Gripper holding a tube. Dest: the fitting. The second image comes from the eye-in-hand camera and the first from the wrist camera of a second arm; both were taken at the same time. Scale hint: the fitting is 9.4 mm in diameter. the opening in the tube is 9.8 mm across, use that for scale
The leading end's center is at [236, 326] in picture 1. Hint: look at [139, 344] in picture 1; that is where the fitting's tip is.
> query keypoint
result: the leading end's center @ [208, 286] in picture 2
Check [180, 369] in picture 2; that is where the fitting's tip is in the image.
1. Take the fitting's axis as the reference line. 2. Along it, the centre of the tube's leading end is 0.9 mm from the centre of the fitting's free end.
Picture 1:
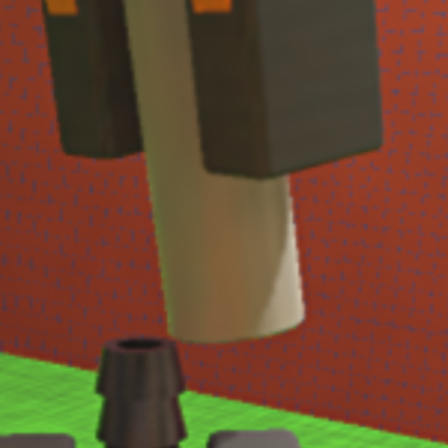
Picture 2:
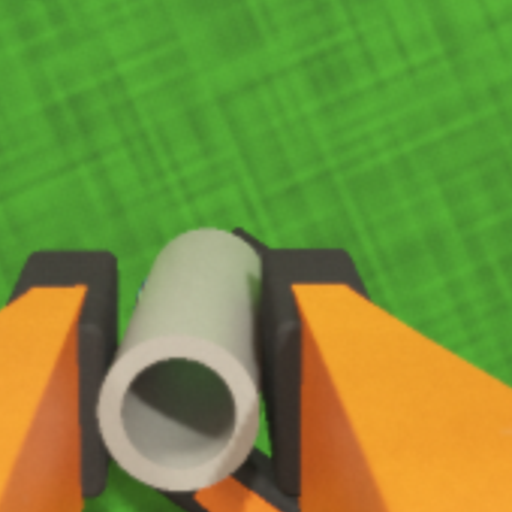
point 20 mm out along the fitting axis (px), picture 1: [136, 139]
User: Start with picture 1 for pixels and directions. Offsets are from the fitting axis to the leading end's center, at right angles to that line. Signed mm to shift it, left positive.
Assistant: 10 mm
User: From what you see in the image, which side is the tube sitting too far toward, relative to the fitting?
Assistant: The right
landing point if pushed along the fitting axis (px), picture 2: [208, 285]
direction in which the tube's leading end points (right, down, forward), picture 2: [0.06, -0.17, 0.98]
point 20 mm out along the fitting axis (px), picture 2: [179, 408]
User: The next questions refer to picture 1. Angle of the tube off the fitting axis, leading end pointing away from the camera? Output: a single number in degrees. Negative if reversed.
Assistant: 0
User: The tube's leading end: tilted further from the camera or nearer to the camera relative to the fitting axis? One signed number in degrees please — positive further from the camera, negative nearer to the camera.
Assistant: 0
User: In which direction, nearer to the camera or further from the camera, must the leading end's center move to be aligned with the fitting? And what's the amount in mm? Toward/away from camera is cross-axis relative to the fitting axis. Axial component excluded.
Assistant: nearer, 3 mm
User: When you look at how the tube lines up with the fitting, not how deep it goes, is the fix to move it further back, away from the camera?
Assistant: No
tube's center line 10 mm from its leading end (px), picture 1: [224, 228]
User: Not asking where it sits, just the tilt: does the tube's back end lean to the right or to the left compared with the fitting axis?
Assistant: left
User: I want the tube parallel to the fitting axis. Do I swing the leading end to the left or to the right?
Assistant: left
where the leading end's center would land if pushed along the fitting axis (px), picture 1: [236, 335]
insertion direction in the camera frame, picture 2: [-0.01, -0.08, 1.00]
